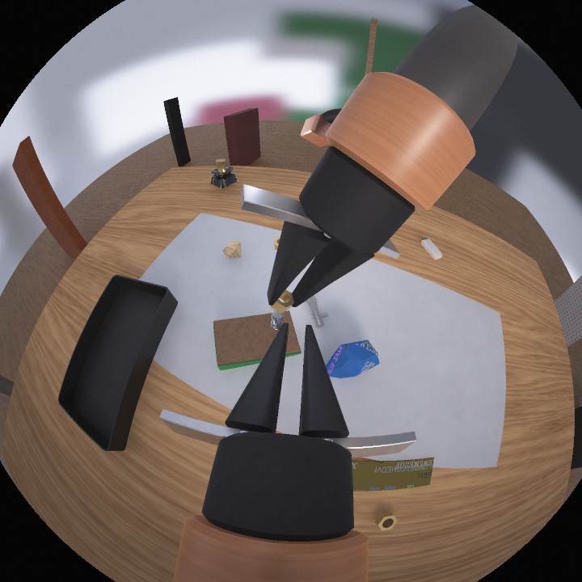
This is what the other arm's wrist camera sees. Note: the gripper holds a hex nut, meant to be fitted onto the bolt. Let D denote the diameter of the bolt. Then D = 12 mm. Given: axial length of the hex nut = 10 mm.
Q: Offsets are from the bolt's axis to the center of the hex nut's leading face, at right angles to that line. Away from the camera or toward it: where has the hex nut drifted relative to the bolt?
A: Away from it
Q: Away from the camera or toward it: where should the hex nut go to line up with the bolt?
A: Toward it
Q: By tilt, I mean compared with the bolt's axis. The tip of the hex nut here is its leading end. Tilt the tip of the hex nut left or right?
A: Right
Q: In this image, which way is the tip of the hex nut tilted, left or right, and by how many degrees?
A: Left, 17 degrees
